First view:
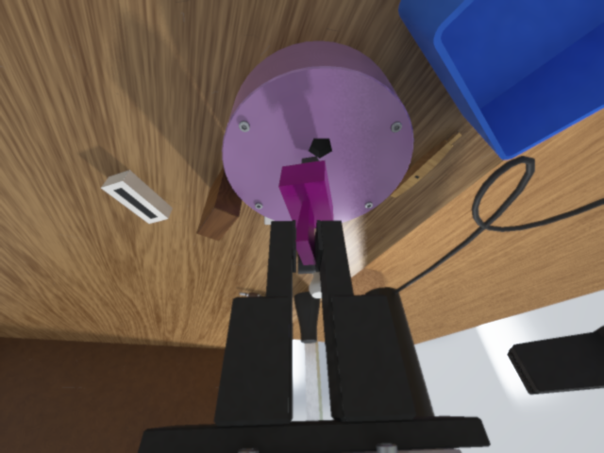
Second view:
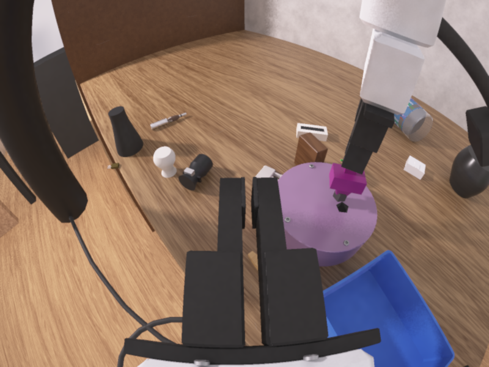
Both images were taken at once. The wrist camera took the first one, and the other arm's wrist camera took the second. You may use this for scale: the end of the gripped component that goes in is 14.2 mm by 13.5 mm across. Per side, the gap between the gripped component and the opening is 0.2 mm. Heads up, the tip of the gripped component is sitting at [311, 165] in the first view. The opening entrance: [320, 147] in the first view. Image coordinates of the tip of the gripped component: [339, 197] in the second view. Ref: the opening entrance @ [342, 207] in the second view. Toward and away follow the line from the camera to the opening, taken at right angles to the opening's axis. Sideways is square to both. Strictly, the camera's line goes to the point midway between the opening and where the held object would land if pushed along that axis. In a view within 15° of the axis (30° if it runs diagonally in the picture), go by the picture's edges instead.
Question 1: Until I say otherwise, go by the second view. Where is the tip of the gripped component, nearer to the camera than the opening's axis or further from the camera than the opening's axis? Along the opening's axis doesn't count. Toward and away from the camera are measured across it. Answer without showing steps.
further
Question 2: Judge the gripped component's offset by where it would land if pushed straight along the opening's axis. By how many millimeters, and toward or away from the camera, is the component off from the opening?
4 mm away from the camera.
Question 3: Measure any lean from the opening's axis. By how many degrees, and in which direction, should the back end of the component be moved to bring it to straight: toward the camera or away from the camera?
5°, toward the camera
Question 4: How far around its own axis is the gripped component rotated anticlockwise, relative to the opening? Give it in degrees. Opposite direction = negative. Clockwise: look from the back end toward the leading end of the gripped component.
14
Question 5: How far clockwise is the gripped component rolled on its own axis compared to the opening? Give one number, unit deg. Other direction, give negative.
-14
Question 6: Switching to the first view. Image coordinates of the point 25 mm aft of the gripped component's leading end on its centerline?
[309, 194]
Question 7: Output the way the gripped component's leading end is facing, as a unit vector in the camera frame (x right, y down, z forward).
[0.06, -0.79, 0.61]
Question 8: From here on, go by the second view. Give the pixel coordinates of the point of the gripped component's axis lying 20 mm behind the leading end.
[345, 184]
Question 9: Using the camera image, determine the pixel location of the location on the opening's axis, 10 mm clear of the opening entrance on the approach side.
[345, 201]
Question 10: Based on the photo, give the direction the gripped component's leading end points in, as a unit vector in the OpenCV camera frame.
[-0.03, 0.71, 0.70]
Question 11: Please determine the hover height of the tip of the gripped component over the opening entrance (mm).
7
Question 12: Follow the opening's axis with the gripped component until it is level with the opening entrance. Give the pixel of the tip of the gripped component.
[337, 201]
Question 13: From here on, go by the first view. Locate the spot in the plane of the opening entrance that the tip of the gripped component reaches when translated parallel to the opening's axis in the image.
[310, 158]
